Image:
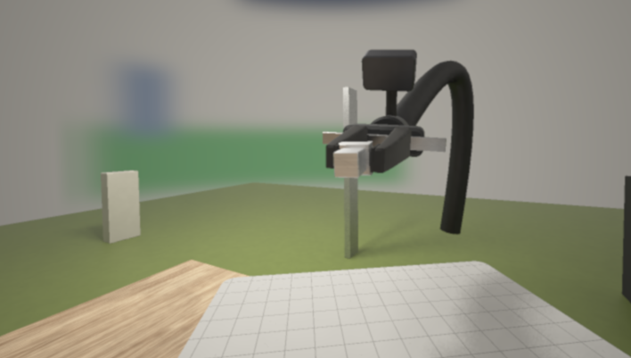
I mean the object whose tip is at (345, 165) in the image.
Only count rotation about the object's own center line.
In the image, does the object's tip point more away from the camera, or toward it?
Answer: Toward
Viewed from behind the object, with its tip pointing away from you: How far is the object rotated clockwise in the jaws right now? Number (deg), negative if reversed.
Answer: 4
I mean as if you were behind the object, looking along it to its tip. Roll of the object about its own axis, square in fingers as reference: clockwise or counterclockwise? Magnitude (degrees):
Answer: Clockwise, 4 degrees
